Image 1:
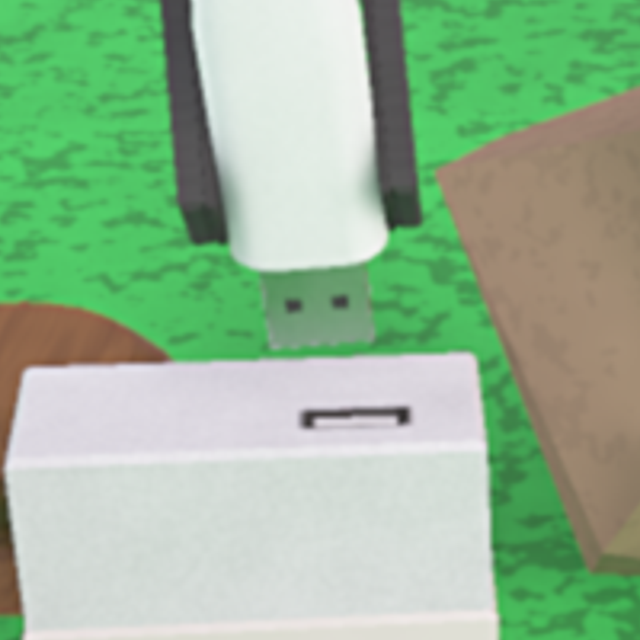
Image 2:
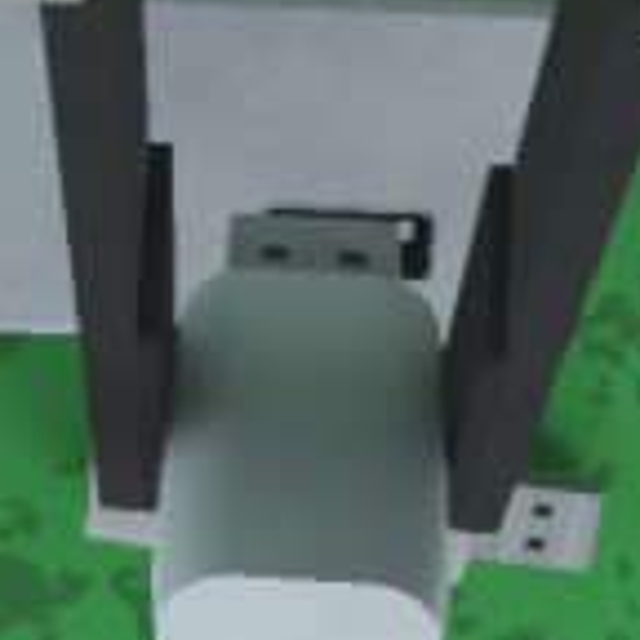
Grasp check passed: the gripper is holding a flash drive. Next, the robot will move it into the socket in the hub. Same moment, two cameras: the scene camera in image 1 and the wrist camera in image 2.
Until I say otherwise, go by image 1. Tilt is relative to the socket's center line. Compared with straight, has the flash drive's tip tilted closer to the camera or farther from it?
Farther from the camera.
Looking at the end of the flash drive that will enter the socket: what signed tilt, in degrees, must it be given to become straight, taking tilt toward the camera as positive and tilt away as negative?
10°
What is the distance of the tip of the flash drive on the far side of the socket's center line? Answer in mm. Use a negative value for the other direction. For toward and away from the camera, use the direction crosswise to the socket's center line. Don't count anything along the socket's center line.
3.3
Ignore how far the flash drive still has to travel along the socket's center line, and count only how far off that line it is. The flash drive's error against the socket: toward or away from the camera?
Away
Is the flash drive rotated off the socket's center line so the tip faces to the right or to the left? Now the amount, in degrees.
right, 4 degrees
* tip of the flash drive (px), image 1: (322, 334)
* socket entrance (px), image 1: (356, 417)
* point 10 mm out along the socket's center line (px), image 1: (351, 339)
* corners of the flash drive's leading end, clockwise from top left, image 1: (270, 328), (373, 320), (374, 341), (270, 350)
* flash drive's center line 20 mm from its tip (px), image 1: (300, 185)
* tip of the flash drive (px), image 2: (313, 243)
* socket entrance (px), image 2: (347, 244)
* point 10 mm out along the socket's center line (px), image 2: (356, 292)
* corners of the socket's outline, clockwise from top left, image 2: (265, 207), (434, 214), (429, 279), (261, 273)
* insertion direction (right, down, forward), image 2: [-0.03, -0.48, 0.88]
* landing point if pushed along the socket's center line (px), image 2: (306, 200)
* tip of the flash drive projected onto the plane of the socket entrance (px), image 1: (327, 407)
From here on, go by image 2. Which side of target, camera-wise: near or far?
Near.
